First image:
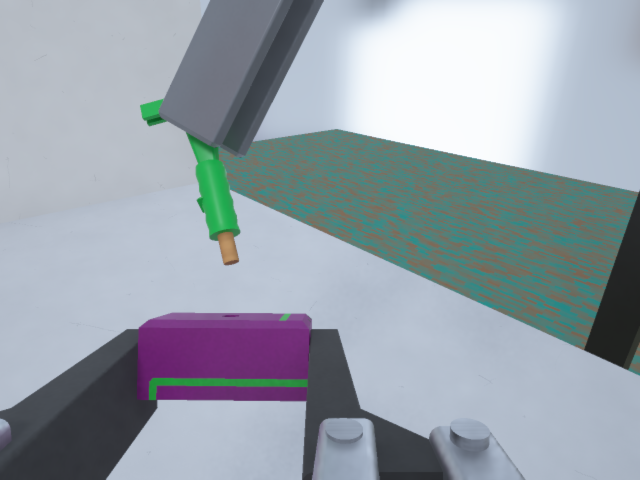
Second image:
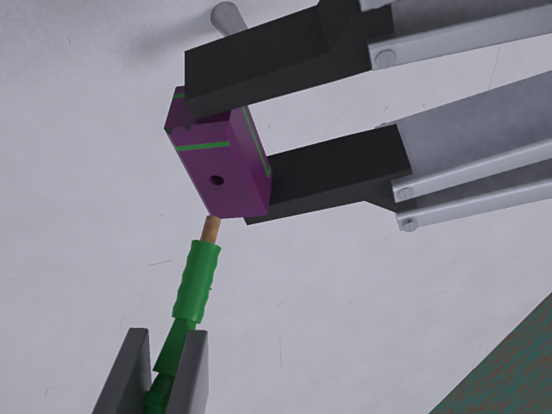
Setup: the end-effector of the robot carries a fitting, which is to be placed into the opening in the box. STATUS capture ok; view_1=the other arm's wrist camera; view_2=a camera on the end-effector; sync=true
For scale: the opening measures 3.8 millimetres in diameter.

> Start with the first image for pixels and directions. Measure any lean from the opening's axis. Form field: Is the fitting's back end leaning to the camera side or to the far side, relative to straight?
The back end leans 16° to the far side.
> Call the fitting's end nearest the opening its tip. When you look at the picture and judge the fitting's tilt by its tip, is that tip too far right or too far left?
The tip is too far right.
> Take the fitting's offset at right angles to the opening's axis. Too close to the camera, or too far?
Too close.
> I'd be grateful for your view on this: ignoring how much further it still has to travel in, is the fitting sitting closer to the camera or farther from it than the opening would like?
closer
